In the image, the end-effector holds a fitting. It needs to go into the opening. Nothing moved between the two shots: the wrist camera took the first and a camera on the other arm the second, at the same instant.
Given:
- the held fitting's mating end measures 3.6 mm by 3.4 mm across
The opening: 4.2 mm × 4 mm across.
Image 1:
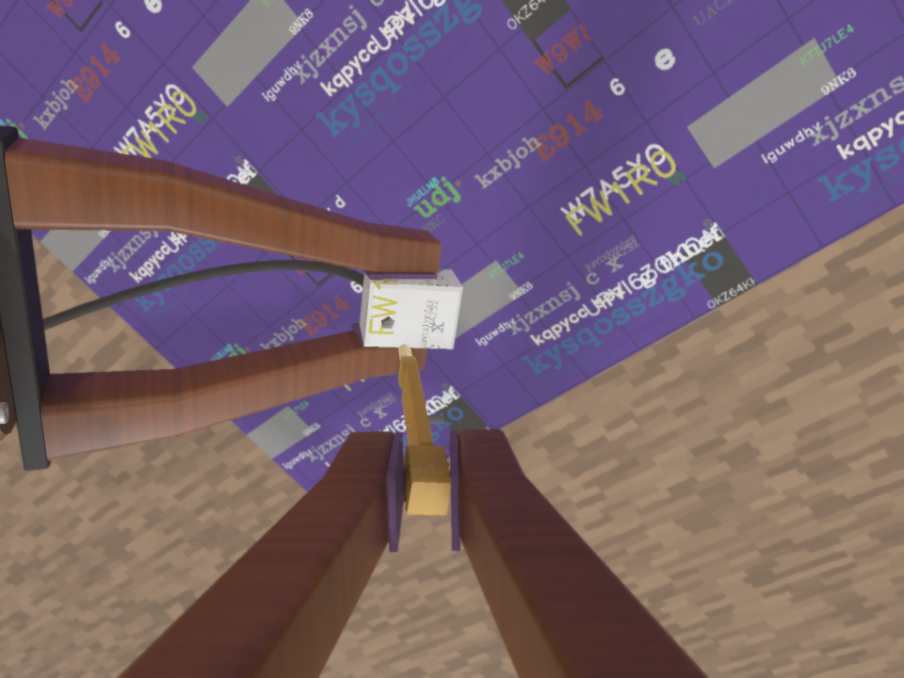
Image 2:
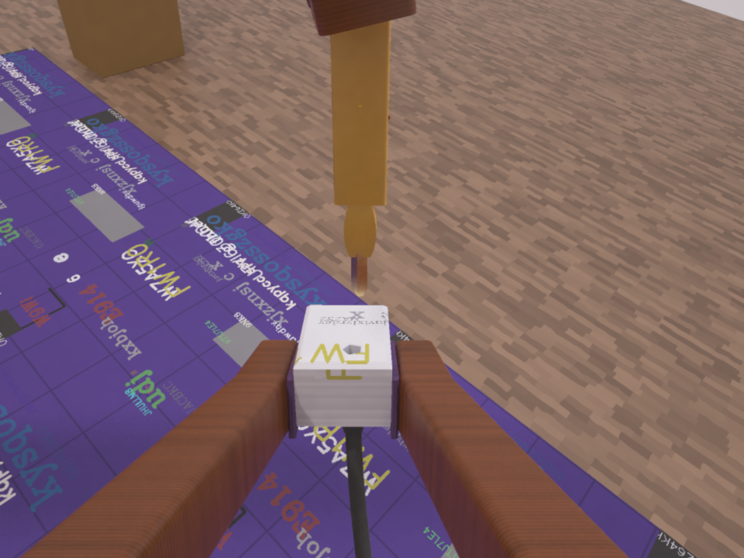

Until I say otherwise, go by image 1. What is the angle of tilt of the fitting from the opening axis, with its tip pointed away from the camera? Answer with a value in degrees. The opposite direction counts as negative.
1.5

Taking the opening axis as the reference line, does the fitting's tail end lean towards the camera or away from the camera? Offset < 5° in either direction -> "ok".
ok

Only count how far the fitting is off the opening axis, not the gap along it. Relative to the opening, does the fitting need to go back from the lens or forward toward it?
Forward toward the lens, 2.7 mm.

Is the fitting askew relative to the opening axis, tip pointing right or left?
Right

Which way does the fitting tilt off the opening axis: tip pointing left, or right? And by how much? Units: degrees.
Right, 4.2°

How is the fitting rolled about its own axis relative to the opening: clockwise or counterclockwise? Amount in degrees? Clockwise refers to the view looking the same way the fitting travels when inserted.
Clockwise, 1.0°

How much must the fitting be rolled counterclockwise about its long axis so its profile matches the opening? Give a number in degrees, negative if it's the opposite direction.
1.0
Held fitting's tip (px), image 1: [403, 346]
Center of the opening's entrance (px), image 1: [387, 323]
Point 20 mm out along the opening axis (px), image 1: [397, 354]
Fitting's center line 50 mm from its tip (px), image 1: [421, 452]
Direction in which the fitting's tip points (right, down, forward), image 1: [-0.14, -0.43, 0.89]
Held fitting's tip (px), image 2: [360, 294]
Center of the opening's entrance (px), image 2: [352, 348]
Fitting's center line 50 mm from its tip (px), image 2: [360, 39]
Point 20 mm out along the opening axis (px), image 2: [351, 264]
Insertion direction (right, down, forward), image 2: [-0.01, 0.91, 0.41]
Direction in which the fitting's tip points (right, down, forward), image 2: [-0.01, 0.88, 0.48]
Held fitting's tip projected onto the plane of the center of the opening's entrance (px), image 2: [360, 341]
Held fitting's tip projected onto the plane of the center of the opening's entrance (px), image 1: [397, 328]

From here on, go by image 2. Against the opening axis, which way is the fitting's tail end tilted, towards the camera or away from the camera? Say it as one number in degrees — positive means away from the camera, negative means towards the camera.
-4.4

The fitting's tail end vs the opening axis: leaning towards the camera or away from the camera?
Towards
